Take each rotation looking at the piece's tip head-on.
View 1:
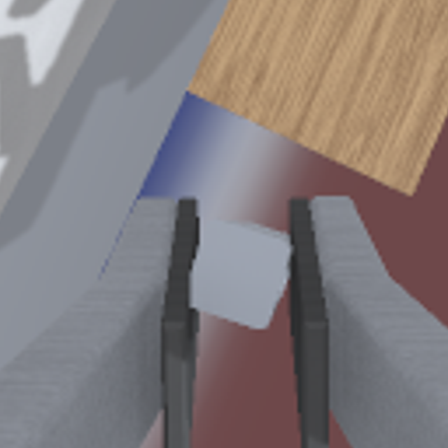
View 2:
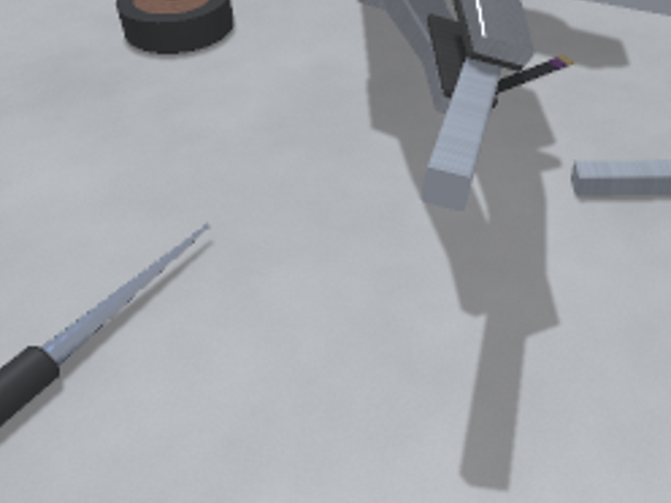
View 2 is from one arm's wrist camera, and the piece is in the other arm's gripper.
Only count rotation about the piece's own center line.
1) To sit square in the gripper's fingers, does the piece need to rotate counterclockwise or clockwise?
clockwise

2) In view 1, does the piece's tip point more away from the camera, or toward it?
away
